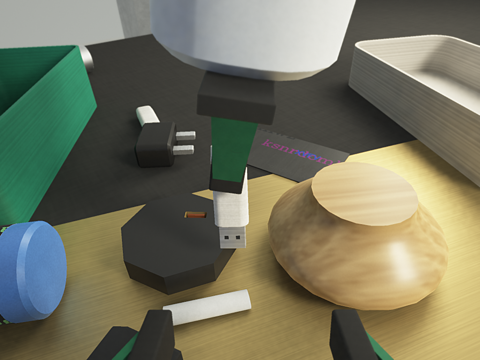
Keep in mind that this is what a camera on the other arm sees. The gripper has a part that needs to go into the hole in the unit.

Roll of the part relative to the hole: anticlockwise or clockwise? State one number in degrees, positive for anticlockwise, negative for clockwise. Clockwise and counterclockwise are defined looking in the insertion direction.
0

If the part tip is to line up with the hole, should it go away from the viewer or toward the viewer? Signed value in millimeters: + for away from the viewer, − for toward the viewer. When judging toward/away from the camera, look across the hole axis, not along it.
35.5

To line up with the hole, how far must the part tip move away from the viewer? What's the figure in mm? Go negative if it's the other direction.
35.5

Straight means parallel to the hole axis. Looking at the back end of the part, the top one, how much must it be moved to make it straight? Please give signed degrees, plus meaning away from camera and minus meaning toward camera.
-20°

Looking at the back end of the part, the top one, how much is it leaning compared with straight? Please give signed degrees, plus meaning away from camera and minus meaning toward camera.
+20°

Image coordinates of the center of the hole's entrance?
(195, 214)

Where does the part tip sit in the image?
(233, 246)

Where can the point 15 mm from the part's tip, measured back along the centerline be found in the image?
(231, 216)

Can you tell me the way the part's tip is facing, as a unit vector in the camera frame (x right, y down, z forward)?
[0.04, 0.96, 0.29]

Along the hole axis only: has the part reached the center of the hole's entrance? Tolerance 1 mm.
no

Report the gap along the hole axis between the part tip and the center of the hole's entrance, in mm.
9.3

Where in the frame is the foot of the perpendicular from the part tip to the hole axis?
(193, 202)

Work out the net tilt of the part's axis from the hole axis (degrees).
20
